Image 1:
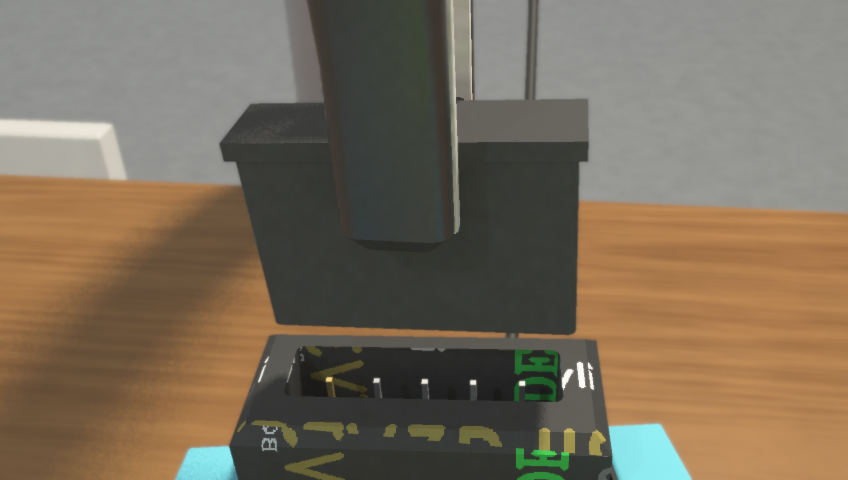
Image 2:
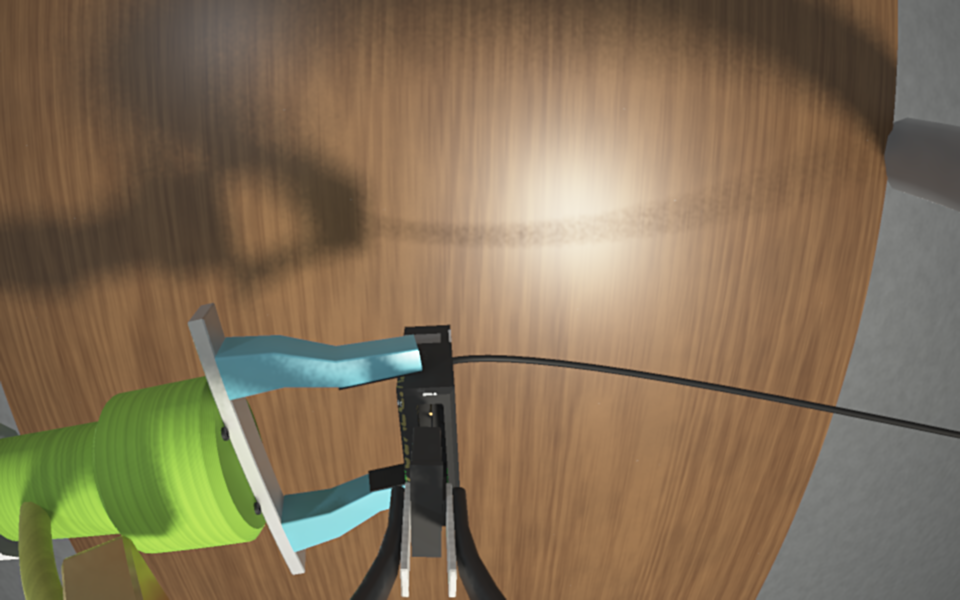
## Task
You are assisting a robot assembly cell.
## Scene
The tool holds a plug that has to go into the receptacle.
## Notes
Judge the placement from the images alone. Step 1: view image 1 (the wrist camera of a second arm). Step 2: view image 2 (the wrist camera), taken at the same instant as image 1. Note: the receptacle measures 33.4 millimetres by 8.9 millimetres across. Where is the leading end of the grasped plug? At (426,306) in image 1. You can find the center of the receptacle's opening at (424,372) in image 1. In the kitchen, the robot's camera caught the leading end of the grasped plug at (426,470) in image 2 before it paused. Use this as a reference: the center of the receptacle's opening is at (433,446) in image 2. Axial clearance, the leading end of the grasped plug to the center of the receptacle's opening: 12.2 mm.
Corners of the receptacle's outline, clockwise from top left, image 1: (297,345), (559,350), (563,402), (282,395)
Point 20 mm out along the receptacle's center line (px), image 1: (414,237)
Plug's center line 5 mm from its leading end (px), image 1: (422,270)
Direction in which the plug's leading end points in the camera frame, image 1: [0.08, 0.83, 0.56]
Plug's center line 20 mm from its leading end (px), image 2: (426,508)
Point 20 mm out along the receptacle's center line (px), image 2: (433,482)
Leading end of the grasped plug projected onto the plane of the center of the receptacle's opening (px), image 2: (426,449)
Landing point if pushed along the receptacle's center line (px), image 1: (431,385)
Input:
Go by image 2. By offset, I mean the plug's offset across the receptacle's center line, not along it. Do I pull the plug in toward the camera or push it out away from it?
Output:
Pull it in toward the camera, 1.2 mm.
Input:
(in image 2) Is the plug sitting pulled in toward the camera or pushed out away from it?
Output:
Pushed out away from the camera, 1.2 mm.
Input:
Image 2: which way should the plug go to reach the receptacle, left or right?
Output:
right
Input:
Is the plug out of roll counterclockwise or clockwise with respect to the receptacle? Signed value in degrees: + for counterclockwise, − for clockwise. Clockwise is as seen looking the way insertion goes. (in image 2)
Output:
-4
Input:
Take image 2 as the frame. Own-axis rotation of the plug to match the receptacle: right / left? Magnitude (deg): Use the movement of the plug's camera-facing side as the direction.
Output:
Left, 4°
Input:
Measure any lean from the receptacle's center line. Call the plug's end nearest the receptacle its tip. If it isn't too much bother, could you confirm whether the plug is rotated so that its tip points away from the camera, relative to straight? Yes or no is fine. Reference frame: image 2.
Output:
Yes
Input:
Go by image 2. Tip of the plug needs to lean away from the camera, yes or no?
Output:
No
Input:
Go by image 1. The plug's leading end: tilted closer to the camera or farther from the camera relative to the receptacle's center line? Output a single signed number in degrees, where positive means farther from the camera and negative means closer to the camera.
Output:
-1
